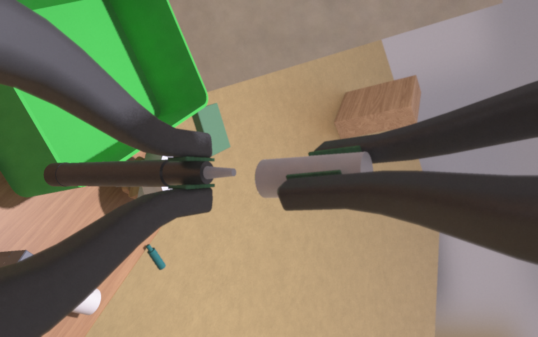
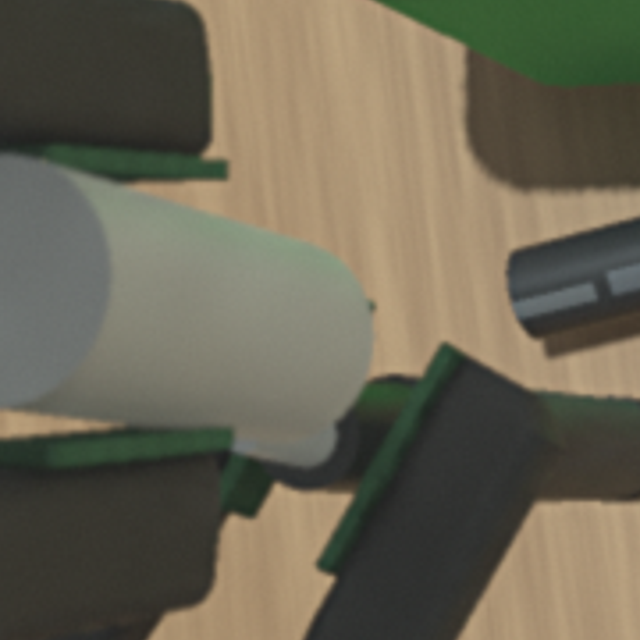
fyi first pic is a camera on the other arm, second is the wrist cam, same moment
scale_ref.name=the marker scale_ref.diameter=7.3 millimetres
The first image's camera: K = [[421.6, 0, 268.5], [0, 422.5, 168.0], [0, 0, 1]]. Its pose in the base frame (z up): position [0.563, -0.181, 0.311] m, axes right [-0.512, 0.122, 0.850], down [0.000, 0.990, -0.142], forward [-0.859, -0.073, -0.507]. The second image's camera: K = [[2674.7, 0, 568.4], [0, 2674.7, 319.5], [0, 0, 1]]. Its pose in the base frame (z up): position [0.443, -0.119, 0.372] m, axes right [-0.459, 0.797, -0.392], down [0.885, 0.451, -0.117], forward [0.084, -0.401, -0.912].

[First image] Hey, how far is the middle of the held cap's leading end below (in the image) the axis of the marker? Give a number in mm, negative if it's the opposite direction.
2

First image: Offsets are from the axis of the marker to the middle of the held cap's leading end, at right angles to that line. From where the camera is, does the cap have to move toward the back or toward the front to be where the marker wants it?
front

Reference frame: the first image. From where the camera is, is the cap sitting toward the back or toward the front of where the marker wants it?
back

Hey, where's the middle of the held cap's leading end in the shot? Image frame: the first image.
(264, 178)

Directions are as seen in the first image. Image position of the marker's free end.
(234, 172)

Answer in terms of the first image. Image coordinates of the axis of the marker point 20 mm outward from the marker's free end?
(299, 171)

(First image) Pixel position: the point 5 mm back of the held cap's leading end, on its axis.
(280, 178)

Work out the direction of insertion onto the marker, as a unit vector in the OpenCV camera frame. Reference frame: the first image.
[-0.86, 0.02, 0.51]

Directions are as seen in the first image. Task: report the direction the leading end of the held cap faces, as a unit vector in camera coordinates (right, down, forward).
[-0.87, 0.05, 0.49]

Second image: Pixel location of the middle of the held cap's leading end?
(281, 341)

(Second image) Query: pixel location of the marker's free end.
(242, 433)

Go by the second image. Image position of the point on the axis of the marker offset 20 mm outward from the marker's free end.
(72, 425)

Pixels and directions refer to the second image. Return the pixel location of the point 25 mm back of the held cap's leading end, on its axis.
(46, 291)

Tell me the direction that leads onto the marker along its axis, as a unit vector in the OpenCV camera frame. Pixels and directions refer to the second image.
[0.29, 0.06, 0.96]

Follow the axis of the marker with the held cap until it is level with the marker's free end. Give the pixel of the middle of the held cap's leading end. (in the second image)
(322, 346)

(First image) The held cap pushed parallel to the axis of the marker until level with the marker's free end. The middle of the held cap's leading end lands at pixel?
(247, 178)

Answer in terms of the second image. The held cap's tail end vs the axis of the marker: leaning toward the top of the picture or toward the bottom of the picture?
up
